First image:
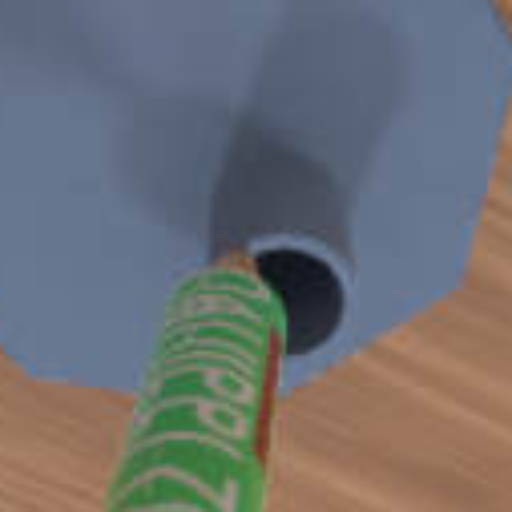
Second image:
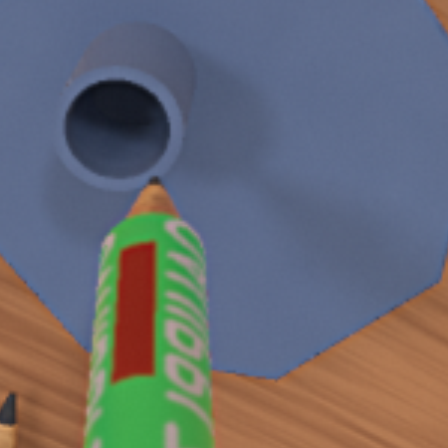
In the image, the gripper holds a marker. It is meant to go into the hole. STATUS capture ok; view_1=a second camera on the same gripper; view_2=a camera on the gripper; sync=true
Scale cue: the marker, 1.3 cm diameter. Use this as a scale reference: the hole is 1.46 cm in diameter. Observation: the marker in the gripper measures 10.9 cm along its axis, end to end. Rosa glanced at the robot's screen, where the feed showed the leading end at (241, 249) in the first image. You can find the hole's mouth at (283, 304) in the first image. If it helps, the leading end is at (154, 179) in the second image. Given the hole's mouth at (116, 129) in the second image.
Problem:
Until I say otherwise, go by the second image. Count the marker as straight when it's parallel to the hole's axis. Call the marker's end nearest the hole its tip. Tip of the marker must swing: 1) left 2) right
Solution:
2
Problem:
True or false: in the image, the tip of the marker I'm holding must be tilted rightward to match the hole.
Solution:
True
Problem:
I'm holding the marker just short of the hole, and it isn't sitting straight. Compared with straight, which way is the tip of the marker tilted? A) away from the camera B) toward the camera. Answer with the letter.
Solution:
B
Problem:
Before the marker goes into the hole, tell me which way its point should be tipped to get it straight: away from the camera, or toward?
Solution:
Away
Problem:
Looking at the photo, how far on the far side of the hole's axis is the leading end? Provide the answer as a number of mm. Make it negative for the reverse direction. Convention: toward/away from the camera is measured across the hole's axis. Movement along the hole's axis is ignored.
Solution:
5.3
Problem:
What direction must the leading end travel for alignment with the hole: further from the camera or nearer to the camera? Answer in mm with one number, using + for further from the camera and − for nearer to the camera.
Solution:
-5.3
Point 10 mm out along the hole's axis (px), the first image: (285, 345)
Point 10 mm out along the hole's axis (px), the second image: (107, 154)
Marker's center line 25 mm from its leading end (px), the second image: (152, 270)
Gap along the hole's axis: 0.2 mm
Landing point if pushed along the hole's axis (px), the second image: (155, 179)
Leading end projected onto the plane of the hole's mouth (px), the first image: (241, 248)
